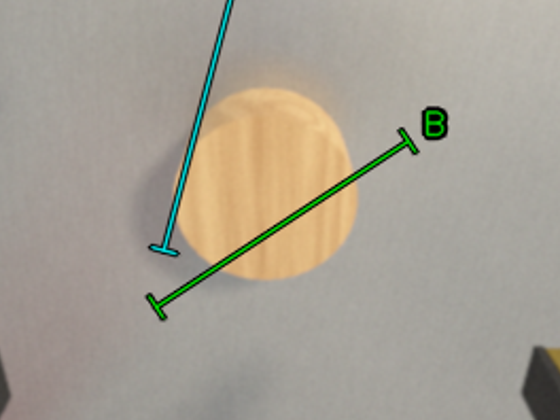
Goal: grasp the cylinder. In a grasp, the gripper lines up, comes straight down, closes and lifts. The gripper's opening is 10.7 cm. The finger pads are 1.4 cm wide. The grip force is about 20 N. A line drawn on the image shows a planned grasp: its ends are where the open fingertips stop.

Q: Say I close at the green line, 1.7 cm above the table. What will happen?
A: It's held firmly, and lifts cleanly.
